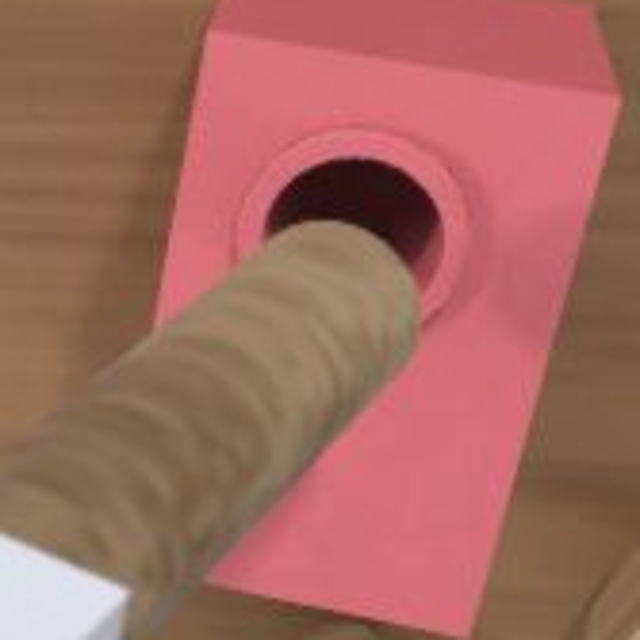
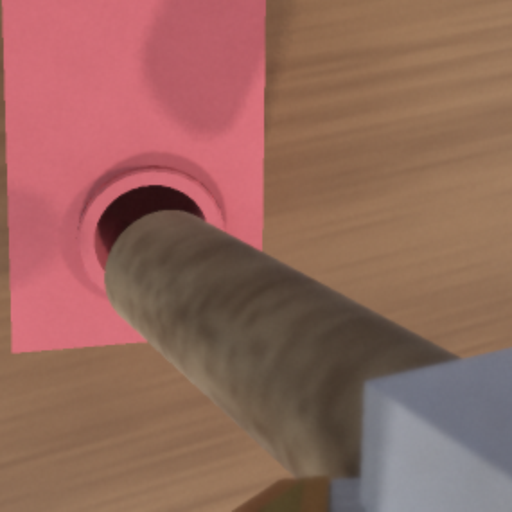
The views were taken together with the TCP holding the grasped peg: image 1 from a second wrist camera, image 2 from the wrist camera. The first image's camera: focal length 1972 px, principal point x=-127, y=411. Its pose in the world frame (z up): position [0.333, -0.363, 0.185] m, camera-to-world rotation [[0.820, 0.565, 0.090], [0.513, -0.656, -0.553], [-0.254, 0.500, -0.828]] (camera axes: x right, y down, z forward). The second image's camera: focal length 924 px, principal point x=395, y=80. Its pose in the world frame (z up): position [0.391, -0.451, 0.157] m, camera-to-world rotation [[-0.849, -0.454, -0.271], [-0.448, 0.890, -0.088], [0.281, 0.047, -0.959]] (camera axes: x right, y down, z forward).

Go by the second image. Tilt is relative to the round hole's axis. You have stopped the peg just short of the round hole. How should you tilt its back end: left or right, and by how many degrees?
Left, 18°

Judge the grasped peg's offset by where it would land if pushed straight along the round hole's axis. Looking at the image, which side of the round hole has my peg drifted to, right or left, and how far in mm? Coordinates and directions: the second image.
Right, 1.1 mm

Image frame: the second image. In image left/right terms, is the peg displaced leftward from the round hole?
No

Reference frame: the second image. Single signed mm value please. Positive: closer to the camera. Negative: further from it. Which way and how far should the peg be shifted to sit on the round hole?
-0.6

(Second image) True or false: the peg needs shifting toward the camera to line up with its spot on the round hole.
False

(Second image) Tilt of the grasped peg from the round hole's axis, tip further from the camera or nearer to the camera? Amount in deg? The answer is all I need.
1° further

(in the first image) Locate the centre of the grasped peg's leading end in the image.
x=331, y=308

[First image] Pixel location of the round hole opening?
x=352, y=242

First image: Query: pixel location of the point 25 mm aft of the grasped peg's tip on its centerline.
x=205, y=424

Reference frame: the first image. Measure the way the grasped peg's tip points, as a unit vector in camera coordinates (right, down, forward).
[0.54, -0.37, 0.76]

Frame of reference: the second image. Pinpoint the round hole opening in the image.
x=152, y=238

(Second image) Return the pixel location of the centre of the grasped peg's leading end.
x=164, y=269

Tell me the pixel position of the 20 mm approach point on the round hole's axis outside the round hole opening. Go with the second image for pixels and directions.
x=157, y=290

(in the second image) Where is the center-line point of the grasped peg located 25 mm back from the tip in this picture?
x=251, y=331

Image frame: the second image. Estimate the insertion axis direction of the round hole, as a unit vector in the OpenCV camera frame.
[-0.28, -0.15, 0.95]

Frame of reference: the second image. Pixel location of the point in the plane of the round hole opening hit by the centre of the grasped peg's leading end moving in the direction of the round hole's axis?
x=160, y=233

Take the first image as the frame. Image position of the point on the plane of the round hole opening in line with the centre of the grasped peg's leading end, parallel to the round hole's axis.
x=338, y=247

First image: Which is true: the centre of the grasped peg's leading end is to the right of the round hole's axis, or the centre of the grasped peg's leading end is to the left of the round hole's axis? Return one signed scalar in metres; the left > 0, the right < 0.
0.0011

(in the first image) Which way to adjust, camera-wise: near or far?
Near.

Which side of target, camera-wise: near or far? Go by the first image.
Far.
